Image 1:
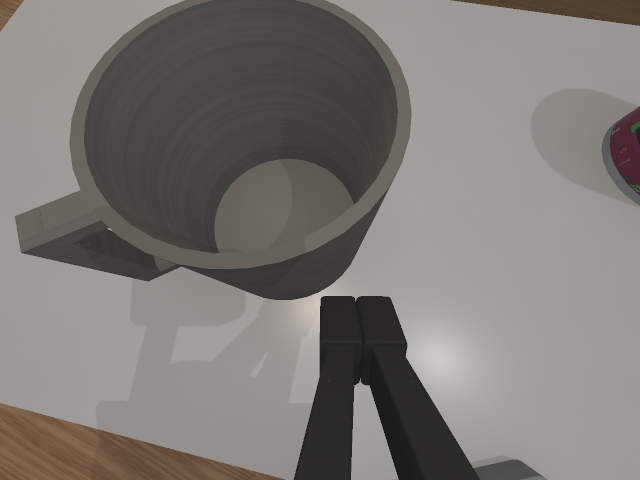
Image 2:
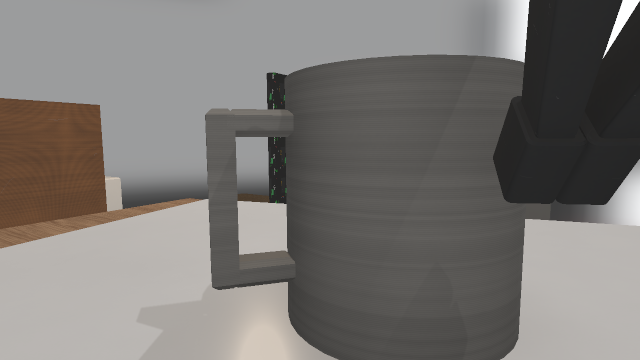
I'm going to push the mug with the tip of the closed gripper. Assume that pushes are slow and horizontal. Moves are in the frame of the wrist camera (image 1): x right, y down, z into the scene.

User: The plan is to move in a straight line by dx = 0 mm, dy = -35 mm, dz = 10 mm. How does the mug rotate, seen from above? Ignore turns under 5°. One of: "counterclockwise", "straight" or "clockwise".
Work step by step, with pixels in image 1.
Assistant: The push goes from (354, 315) to (350, 209).
In image 1, it goes mostly up.
The center of mass is at (263, 199). Projected to the push's height, it's at (251, 174).
The push's line passes right of the center of mass.
Pushing up, right of the center of mass, turns it counterclockwise.
Answer: counterclockwise

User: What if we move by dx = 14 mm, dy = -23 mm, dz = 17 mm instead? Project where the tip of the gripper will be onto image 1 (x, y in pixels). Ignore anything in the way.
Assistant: (384, 242)

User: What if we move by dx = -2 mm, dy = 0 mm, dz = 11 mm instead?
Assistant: (344, 307)

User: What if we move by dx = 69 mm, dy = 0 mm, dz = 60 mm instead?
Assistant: (468, 284)

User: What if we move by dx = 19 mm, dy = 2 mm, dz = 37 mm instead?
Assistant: (387, 297)

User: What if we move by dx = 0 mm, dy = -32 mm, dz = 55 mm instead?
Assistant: (340, 224)

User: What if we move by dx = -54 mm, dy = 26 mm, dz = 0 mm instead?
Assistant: (181, 400)

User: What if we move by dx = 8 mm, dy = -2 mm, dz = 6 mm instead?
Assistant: (375, 305)

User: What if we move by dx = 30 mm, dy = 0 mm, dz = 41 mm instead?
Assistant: (408, 291)
